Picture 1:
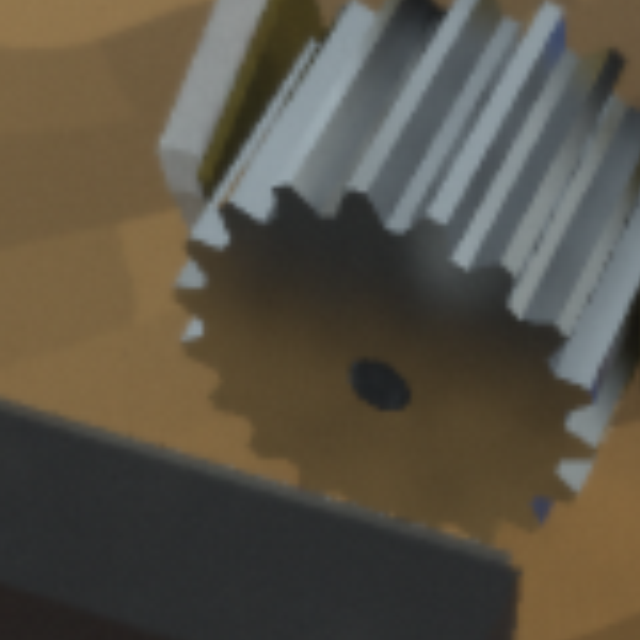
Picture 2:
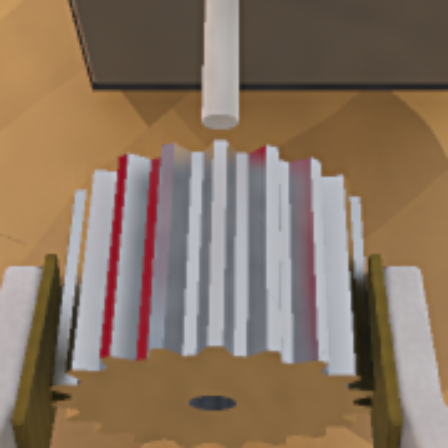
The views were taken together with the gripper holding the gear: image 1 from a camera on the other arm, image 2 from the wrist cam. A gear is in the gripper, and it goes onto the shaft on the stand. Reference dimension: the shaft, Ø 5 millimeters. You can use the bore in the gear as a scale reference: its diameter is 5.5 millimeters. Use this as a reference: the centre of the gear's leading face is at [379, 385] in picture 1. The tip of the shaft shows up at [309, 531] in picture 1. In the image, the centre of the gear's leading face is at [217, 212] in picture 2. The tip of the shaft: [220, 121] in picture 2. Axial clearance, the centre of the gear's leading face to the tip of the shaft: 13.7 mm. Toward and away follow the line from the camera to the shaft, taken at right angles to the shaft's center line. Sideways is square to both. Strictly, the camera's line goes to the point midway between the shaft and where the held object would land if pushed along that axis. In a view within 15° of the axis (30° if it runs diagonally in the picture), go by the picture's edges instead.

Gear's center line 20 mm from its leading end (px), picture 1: [473, 211]
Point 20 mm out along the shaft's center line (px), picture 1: [408, 363]
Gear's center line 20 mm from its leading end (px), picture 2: [213, 377]
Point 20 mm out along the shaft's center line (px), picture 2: [217, 269]
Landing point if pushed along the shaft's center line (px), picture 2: [219, 112]
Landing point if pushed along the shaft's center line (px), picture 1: [308, 504]

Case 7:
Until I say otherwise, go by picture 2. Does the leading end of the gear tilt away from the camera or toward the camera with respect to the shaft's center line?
Away

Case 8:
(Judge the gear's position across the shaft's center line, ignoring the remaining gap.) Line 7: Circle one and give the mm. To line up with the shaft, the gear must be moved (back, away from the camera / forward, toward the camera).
Back, away from the camera, 3 mm

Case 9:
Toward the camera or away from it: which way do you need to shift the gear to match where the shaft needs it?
Away

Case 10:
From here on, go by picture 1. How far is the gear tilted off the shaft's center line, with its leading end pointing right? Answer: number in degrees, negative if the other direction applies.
+2.0
